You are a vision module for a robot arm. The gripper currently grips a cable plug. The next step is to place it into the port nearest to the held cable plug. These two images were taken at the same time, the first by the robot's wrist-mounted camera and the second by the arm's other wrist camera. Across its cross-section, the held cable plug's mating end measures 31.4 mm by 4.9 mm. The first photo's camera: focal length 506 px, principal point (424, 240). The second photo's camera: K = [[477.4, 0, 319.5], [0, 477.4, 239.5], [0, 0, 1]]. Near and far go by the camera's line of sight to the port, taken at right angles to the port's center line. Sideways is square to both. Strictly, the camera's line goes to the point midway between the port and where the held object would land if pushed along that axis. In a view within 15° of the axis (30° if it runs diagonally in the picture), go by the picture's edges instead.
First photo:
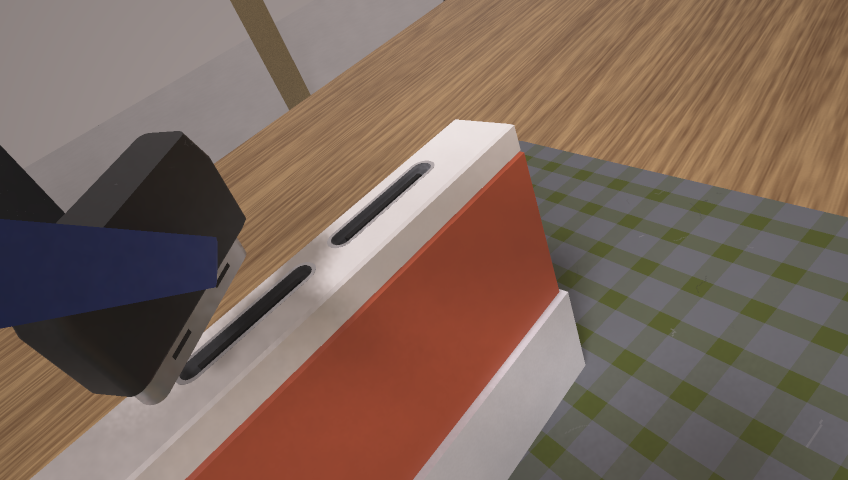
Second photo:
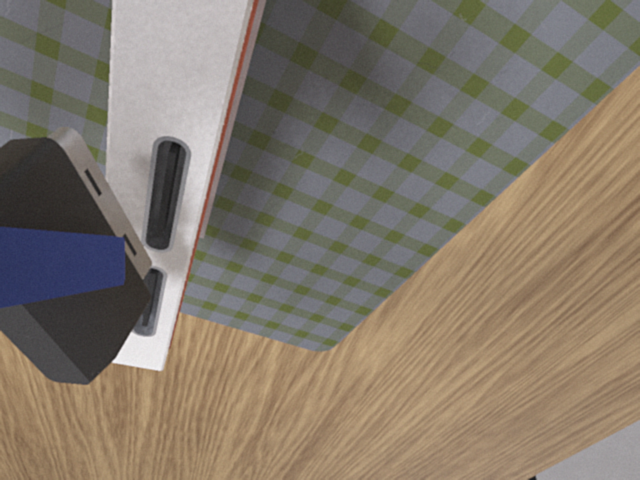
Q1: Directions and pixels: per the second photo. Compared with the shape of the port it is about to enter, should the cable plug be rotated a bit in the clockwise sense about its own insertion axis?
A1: Yes
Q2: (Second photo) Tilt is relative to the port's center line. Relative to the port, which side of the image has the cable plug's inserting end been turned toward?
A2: Right
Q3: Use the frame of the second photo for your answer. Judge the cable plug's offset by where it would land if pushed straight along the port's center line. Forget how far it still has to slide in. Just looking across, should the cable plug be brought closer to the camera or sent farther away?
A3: farther away
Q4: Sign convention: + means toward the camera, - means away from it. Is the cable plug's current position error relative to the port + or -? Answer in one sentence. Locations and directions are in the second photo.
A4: The error is +.
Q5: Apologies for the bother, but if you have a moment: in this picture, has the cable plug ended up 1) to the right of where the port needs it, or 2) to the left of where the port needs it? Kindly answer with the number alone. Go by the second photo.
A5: 2
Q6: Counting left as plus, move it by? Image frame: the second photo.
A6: -9 mm
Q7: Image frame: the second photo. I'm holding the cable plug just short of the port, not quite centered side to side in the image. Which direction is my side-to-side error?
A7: Leftward.
